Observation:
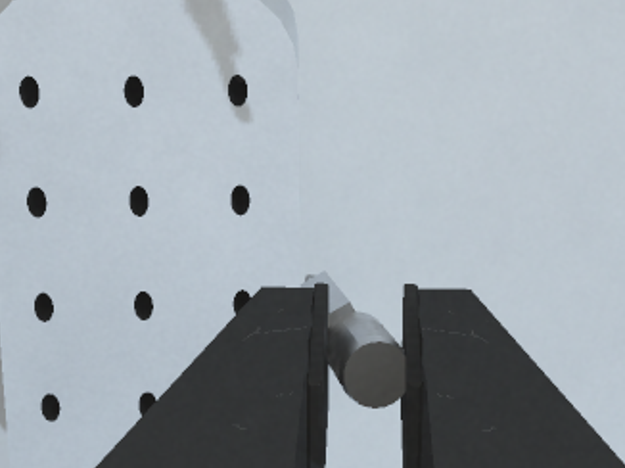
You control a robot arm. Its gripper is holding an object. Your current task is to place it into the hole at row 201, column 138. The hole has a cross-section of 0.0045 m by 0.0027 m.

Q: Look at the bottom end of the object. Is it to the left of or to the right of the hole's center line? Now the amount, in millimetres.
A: 24.2 mm right
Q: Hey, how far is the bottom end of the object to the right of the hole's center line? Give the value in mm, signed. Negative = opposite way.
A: 24.2
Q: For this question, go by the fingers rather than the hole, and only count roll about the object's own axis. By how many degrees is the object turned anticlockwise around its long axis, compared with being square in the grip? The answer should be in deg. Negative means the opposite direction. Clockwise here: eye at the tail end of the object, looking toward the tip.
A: 30
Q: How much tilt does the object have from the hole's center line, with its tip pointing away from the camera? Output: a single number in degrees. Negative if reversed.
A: 13
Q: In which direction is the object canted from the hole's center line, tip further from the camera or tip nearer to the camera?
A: further
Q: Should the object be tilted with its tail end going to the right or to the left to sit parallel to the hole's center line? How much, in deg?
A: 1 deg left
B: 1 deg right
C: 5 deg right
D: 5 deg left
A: D
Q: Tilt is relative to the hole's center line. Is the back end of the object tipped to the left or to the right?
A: right
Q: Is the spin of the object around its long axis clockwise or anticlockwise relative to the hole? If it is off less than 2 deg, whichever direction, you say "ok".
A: anticlockwise
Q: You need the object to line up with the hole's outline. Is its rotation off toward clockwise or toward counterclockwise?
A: It's off toward counterclockwise.
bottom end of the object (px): x=315, y=287
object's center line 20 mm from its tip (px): x=338, y=320
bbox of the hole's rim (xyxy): [129, 186, 148, 216]
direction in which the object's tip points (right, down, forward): [-0.16, -0.09, 0.98]
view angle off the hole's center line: 20 deg
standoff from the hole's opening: 26.0 mm
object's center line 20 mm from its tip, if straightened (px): x=317, y=357
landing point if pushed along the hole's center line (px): x=312, y=217
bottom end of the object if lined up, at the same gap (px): x=116, y=270
